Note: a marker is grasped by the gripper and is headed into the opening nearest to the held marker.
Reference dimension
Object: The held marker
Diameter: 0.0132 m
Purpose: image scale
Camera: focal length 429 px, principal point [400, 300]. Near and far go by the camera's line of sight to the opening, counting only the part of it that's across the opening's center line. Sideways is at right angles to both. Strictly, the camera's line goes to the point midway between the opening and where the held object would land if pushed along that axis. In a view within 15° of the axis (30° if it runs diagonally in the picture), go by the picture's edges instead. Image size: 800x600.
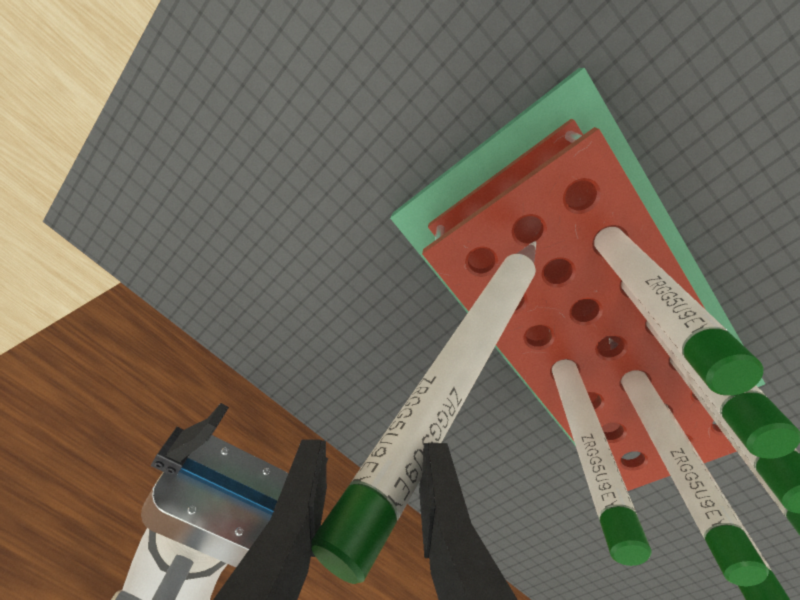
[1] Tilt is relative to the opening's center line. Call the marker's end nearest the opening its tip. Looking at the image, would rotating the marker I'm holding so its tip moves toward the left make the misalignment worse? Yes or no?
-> No

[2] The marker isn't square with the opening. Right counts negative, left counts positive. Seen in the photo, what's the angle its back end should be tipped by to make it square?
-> -23.8°

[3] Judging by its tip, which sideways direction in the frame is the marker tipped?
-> Right
